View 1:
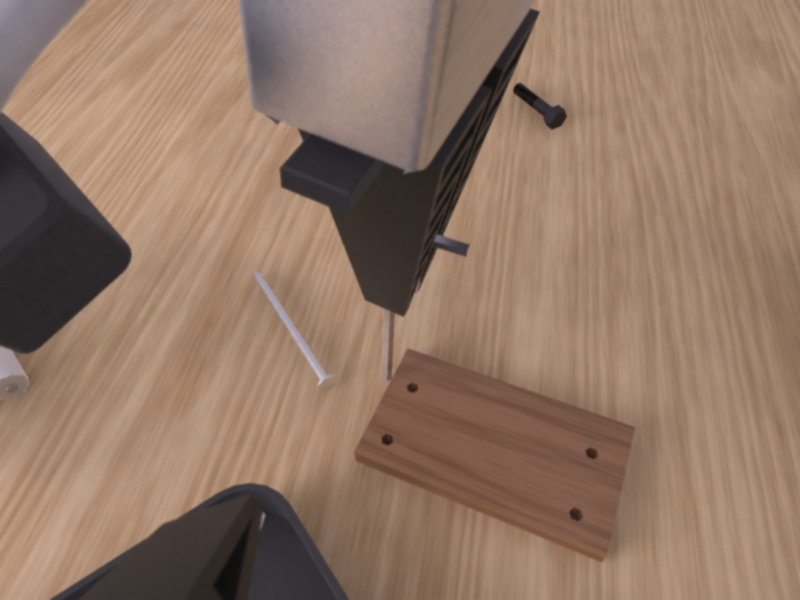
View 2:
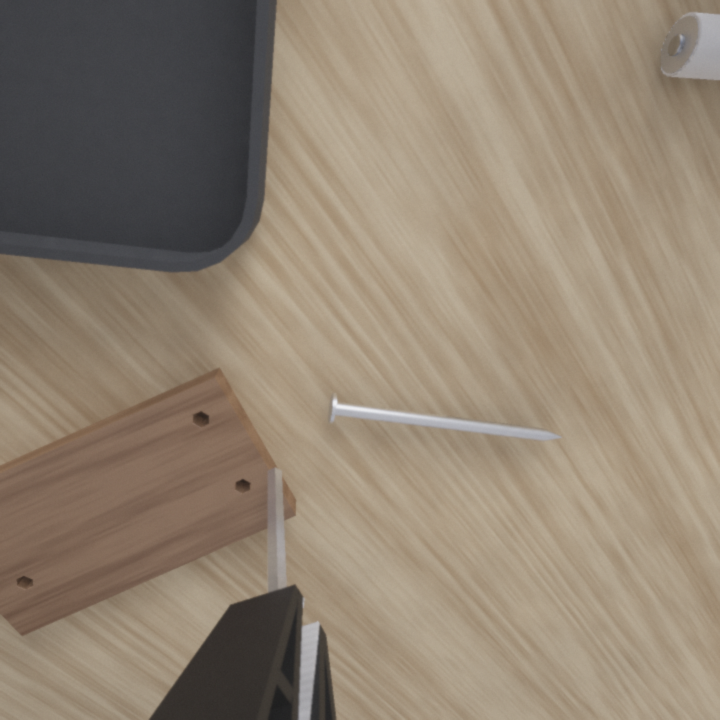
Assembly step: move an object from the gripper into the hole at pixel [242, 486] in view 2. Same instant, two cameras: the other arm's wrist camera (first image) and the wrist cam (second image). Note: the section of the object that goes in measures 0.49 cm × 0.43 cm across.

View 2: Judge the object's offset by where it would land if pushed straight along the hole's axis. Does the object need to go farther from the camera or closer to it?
Farther from the camera, by 7.4 mm.
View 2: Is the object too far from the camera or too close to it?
Too close to the camera, by 7.4 mm.
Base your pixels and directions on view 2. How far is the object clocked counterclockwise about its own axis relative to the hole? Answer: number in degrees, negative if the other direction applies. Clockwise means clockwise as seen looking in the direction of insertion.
-1
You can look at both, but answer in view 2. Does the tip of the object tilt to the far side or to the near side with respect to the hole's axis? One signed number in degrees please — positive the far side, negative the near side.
-8
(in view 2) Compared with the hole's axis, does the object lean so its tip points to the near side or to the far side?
Near side
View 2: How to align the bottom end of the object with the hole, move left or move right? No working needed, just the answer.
Left
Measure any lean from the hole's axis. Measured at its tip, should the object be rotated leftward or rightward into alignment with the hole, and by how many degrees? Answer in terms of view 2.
Rightward, 5°
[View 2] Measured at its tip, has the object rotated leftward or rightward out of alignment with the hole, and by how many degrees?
Leftward, 5°
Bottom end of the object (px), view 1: (386, 377)
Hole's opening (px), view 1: (412, 387)
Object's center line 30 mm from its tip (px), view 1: (388, 328)
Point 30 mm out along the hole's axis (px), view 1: (411, 347)
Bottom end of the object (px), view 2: (274, 473)
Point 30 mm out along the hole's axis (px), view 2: (229, 553)
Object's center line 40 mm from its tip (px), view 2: (276, 584)
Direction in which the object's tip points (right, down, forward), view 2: [-0.18, -0.45, 0.87]
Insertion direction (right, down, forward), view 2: [-0.13, -0.32, 0.94]
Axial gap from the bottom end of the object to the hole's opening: 2.3 mm
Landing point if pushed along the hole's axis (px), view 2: (274, 469)
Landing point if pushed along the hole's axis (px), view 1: (386, 380)
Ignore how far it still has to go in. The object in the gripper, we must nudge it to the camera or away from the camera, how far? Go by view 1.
To the camera, 4.3 mm.
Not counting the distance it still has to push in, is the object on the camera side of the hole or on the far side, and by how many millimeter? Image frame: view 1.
On the far side, 4.3 mm.
